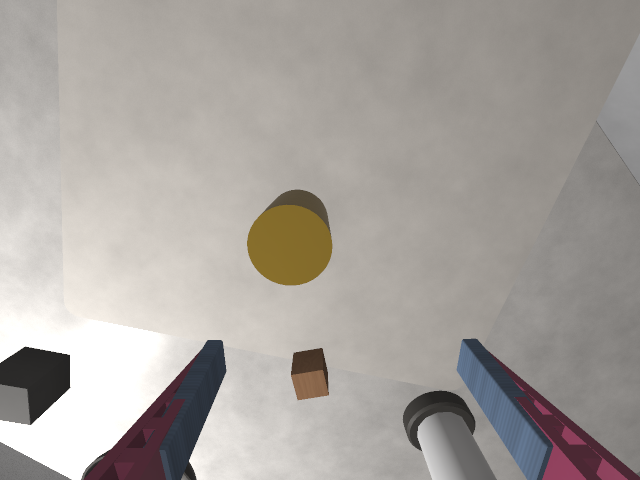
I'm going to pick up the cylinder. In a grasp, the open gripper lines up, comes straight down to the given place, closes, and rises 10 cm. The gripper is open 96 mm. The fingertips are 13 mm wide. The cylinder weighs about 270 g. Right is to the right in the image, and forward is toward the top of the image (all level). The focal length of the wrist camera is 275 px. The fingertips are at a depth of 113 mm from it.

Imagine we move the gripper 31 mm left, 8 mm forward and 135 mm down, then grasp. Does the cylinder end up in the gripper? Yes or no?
Yes

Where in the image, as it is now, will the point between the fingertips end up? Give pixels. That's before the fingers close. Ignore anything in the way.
(293, 240)

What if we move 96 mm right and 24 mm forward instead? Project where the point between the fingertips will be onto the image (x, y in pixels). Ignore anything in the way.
(591, 303)

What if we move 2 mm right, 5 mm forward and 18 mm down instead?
(344, 320)
